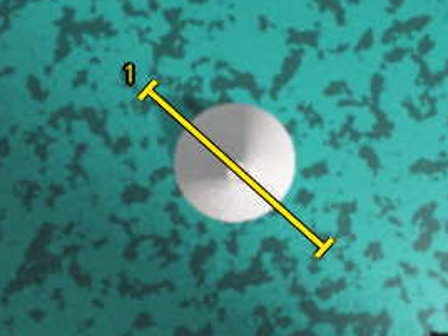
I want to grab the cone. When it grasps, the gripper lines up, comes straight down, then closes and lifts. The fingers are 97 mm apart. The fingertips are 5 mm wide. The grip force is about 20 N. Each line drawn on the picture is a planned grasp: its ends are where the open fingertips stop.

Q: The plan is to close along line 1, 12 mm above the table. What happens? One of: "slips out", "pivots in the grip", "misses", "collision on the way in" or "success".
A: slips out
